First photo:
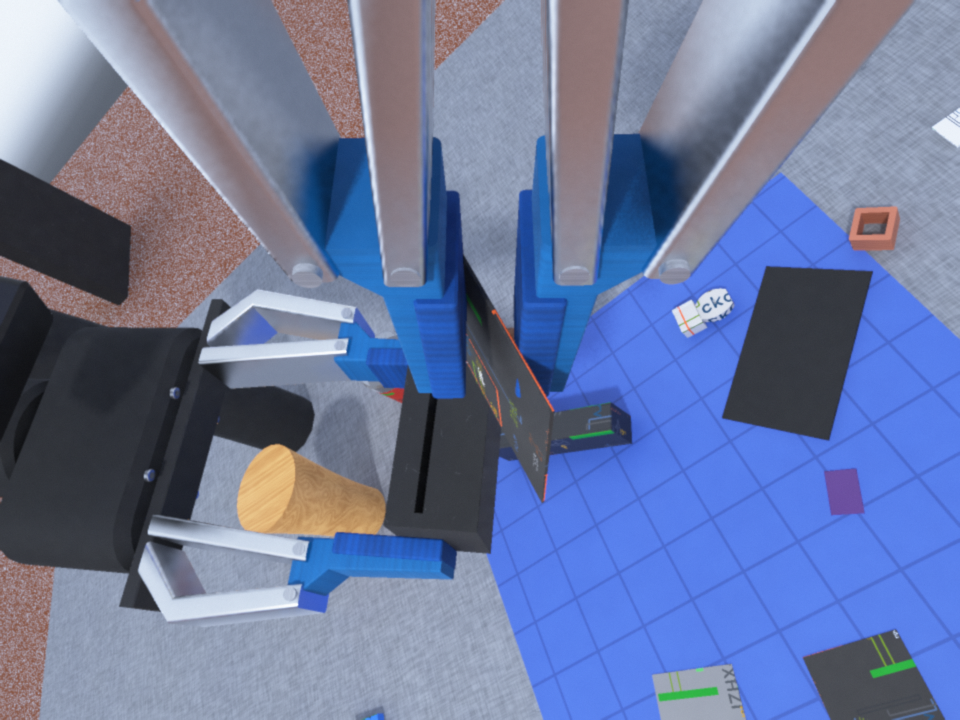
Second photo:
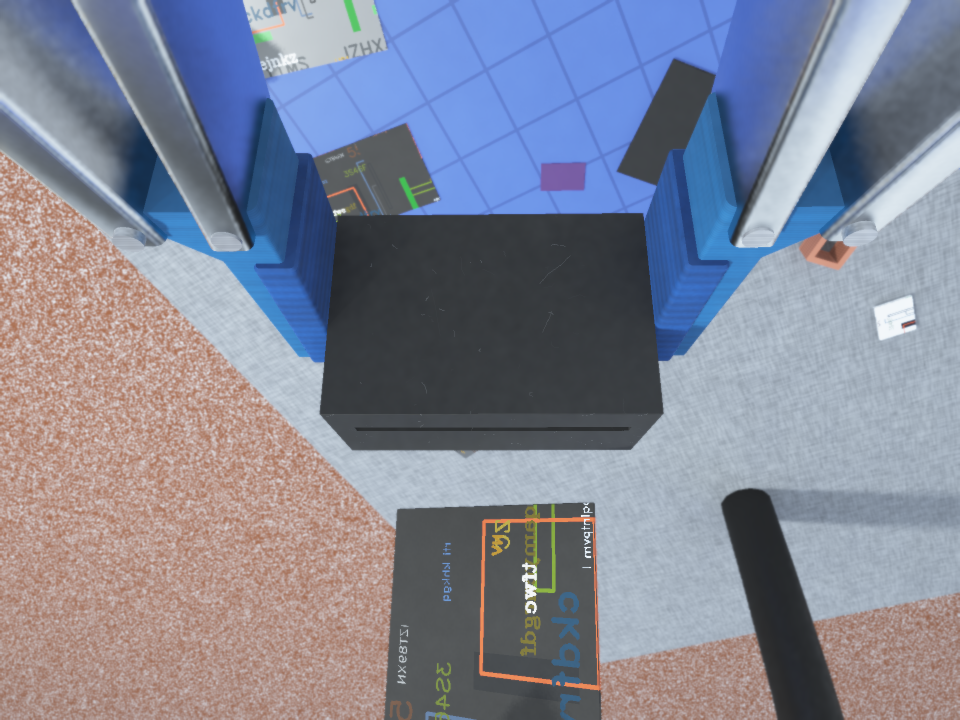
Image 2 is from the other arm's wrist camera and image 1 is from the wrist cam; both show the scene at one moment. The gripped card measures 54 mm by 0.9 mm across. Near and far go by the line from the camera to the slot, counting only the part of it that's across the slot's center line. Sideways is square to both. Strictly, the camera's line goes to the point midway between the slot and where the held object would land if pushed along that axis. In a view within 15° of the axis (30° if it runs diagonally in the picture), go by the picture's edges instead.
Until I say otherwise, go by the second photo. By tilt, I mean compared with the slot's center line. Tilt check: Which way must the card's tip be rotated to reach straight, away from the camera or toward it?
The tip must be rotated 3° away from the camera.

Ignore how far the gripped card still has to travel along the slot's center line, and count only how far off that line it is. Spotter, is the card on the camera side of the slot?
No

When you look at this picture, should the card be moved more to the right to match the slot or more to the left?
right

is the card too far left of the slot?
yes
